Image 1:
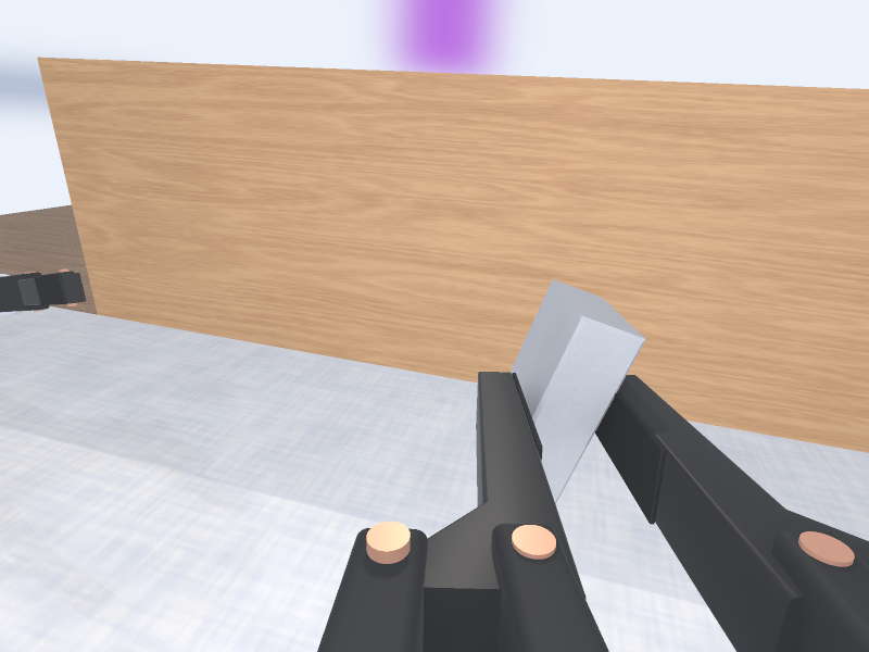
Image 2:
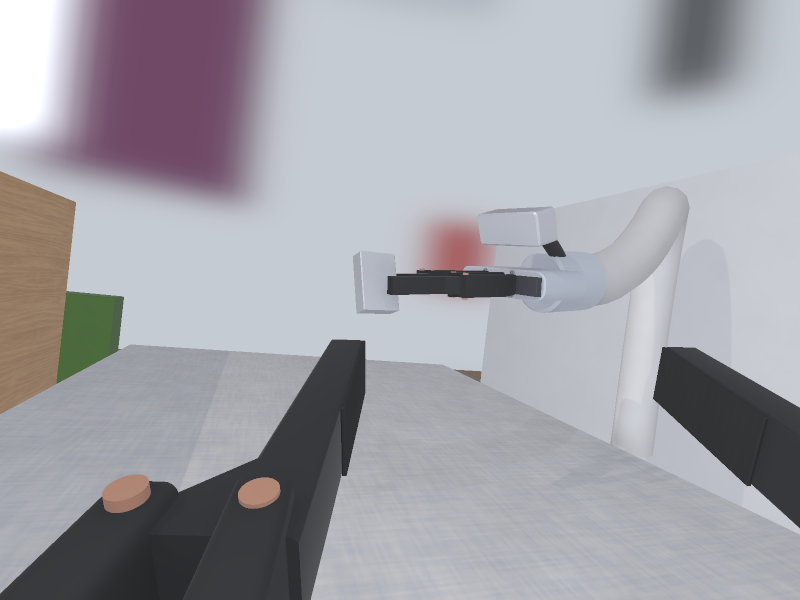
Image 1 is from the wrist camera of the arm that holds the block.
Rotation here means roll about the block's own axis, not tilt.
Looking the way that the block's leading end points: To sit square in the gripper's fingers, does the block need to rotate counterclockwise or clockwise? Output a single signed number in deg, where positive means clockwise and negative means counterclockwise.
-19
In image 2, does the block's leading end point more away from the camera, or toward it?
Toward
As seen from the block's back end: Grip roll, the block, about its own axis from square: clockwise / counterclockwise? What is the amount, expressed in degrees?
19° clockwise
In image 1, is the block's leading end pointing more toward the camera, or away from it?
Away
